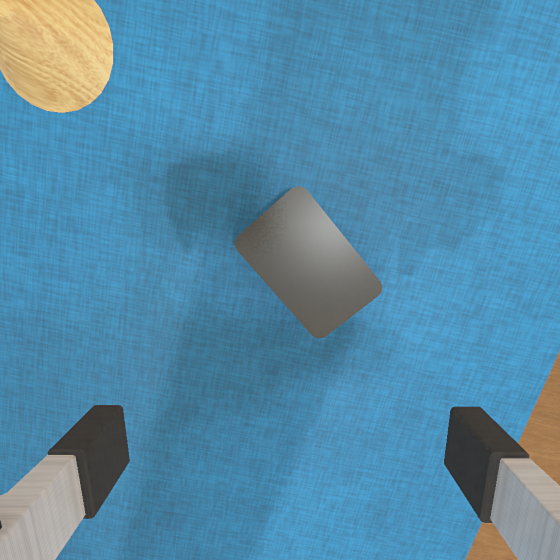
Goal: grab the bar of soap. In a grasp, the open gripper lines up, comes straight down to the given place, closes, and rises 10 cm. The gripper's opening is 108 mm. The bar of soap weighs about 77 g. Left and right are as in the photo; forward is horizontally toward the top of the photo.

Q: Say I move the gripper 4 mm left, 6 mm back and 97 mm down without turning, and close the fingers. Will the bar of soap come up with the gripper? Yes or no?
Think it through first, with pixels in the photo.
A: Open fingertips: [197, 338] and [361, 338]
Their height above the table: 10 mm
Way in: clear.
The fingers overlap it by 13 mm from their tips.
They only catch its edge, so the first finger pushes it aside.
Answer: No

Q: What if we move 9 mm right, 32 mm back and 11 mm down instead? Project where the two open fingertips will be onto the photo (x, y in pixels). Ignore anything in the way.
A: [172, 485] and [445, 487]

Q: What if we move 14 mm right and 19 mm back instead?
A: [171, 481] and [480, 484]
